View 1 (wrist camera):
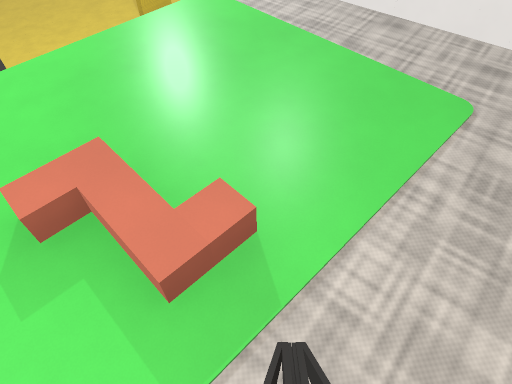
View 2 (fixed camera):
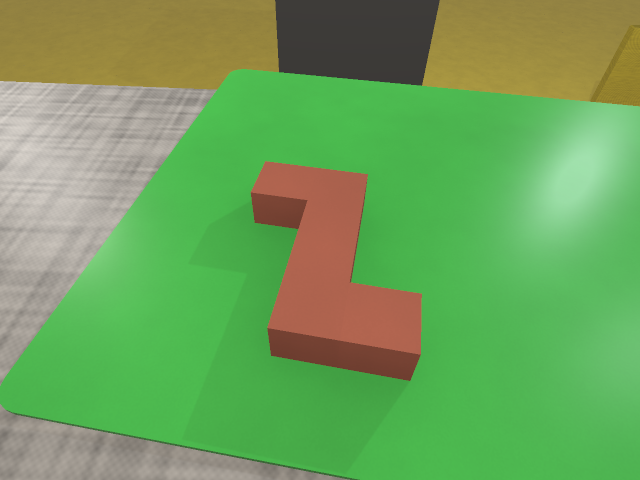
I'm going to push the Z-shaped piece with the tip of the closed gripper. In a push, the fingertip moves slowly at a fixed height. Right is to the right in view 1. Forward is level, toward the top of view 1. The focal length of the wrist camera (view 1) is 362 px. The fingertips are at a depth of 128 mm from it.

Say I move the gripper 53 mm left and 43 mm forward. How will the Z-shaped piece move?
It slides along with almost no turn.
